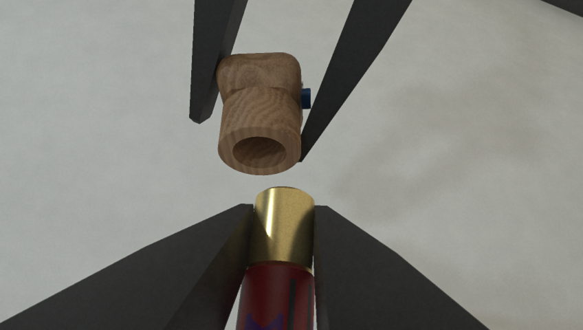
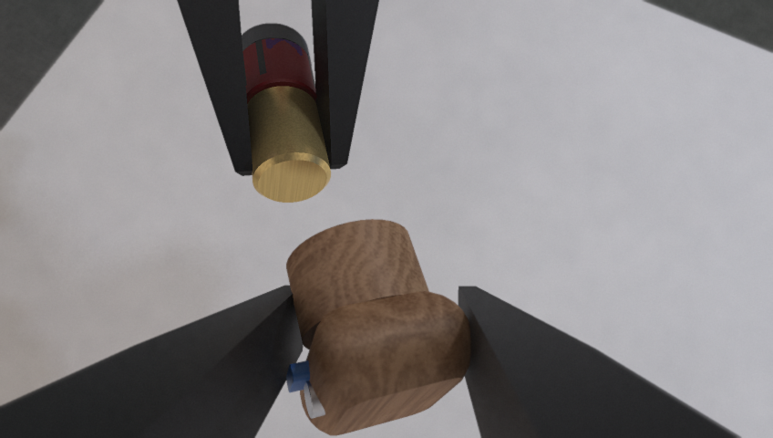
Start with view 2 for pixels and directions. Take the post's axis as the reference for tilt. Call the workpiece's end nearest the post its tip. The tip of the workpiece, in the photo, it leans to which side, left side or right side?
left
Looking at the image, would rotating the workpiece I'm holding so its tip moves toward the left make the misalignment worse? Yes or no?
Yes
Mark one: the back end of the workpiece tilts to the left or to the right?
right
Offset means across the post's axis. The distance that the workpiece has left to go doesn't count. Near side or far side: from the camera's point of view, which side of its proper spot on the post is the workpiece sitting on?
Far side
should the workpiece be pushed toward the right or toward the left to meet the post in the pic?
toward the left
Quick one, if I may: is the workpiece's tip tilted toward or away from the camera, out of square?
Toward
